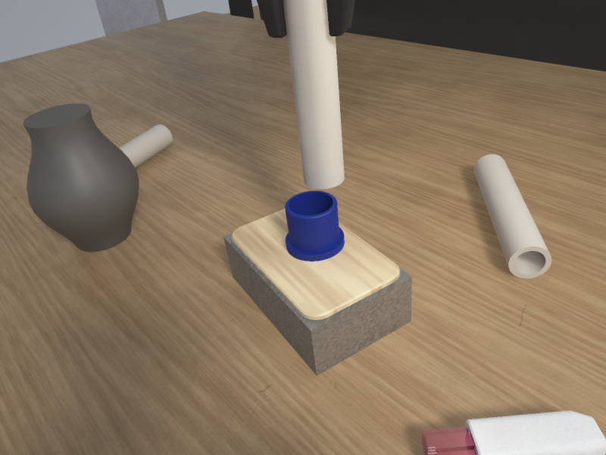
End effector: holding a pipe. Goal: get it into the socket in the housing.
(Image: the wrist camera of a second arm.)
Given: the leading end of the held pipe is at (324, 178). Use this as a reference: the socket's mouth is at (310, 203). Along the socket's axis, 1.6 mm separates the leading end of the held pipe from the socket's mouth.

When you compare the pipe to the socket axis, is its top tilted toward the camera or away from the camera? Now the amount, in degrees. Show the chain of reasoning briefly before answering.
Tip at (324, 178)
50 mm back along its center line: (314, 72)
If it were straight, that would be at (314, 72)
The difference has a component of 0.0 px away from the camera
At about 0.73 px/mm, that's 0.0 / 0.73 = 0.0 mm
Its top leans asin(0.0 / 50) = 0° that way
=> 0°
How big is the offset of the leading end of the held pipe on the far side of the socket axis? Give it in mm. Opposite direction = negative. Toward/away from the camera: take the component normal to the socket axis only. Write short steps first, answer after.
Tip at (324, 178), socket at (310, 203)
Gap along the axis ≈ 1.6 mm
Pushed straight in, it lands at (324, 181)
Its miss has a component of 20.0 px away from the camera
Scale that way ≈ 1.1 px/mm
Offset = 20.0 / 1.1 = 18.2 mm
=> +18.2
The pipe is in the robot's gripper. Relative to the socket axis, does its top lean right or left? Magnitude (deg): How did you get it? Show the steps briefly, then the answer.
Tip at (324, 178)
50 mm back along its center line: (314, 72)
If it were straight, that would be at (314, 72)
The difference has a component of 0.0 px right
At about 2.43 px/mm, that's 0.0 / 2.43 = 0.0 mm
Its top leans asin(0.0 / 50) = 0° that way
=> 0°
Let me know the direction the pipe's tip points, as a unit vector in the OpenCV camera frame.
[0.10, 0.83, 0.55]
